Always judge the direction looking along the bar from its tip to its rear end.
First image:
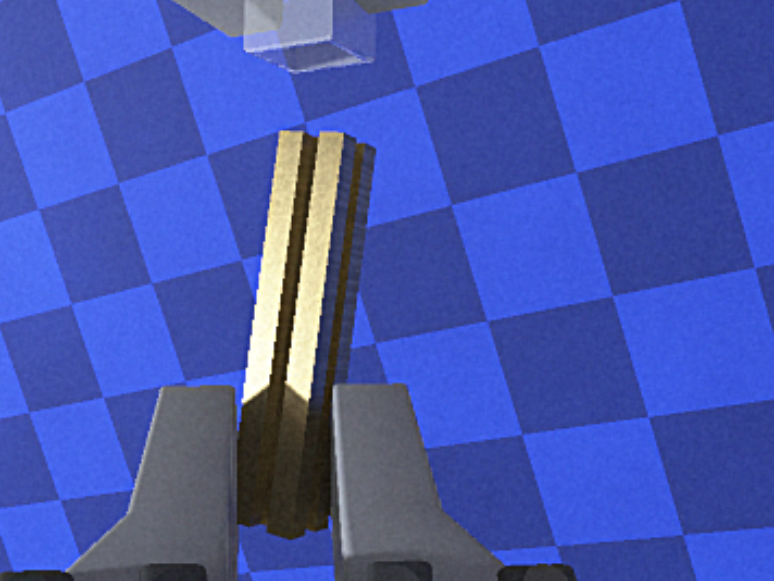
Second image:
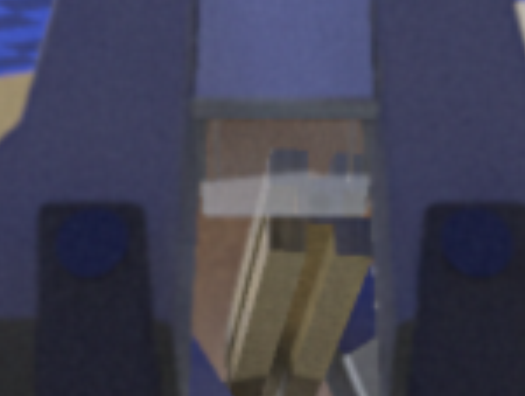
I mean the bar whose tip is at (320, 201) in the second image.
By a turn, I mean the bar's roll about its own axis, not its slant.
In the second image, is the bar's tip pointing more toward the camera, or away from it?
toward
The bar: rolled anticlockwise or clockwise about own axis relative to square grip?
clockwise
